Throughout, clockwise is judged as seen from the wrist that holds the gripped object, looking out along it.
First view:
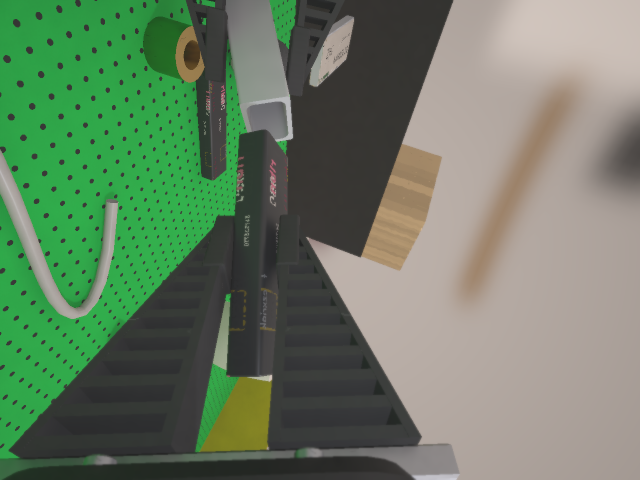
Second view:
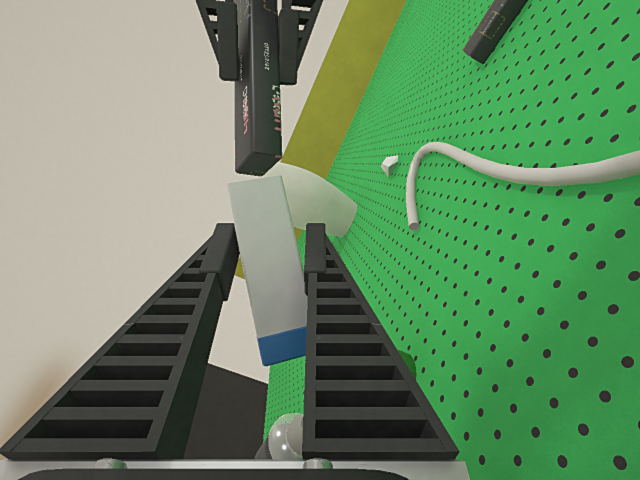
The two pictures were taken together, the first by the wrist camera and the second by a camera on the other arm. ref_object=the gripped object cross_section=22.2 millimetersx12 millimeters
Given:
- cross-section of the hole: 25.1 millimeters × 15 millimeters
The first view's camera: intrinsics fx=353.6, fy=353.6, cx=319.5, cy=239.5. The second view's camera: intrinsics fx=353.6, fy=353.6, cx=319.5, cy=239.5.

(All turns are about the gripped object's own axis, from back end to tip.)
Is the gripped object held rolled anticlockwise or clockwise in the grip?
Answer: anticlockwise
